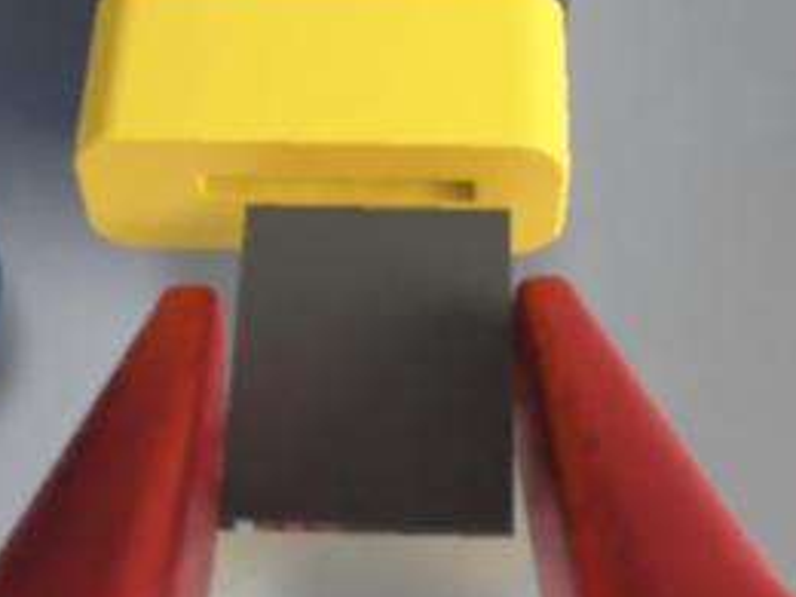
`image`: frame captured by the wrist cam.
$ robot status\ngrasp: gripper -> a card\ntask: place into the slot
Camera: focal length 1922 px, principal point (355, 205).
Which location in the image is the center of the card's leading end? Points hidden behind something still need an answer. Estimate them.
(378, 211)
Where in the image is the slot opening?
(338, 188)
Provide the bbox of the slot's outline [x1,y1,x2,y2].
[199, 175, 477, 201]
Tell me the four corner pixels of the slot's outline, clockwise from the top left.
(199, 175), (477, 180), (475, 201), (202, 197)
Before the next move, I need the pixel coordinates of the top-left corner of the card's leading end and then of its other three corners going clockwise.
(245, 202), (510, 207), (509, 221), (247, 216)
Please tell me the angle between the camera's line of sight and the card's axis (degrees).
54°
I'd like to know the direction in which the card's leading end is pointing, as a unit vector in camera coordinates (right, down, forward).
[0.04, -0.80, 0.60]
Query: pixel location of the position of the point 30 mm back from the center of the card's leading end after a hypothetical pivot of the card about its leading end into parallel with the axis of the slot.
(367, 505)
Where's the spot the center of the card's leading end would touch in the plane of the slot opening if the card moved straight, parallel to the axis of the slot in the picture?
(378, 200)
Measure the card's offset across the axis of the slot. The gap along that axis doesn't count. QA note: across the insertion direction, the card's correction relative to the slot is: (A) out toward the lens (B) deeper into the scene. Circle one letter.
A
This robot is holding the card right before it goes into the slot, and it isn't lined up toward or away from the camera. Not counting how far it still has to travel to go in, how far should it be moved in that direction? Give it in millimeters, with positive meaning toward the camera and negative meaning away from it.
+1.5 mm
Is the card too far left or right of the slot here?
right
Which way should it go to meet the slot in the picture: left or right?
Left
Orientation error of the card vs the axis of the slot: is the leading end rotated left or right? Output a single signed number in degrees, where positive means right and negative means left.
0
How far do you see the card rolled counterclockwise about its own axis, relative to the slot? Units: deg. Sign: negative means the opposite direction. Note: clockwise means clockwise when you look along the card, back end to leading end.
0
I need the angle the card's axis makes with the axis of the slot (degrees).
1°
